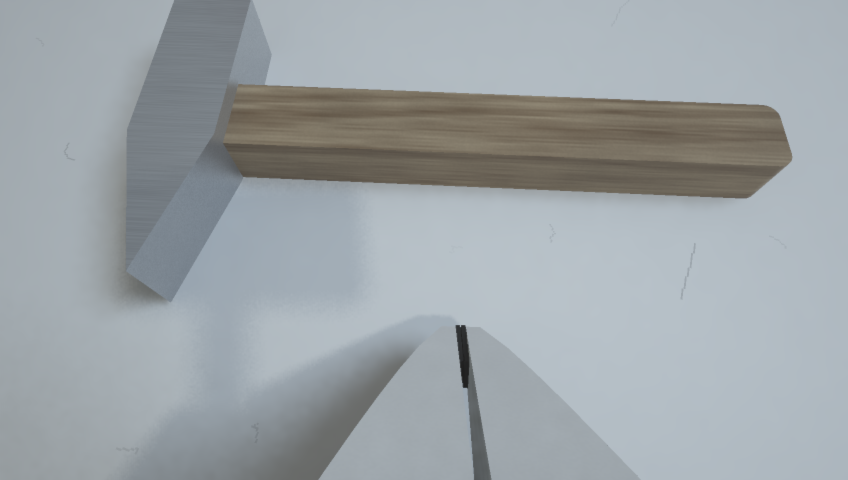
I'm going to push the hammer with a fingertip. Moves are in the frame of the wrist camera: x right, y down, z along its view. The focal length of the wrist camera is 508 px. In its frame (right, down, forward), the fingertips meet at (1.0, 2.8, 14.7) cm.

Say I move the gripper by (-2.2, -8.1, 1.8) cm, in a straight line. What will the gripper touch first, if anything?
Nothing

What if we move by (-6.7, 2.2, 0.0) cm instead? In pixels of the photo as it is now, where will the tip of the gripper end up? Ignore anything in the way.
(228, 414)

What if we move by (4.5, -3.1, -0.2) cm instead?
(619, 230)

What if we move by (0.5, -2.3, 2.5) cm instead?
(470, 256)
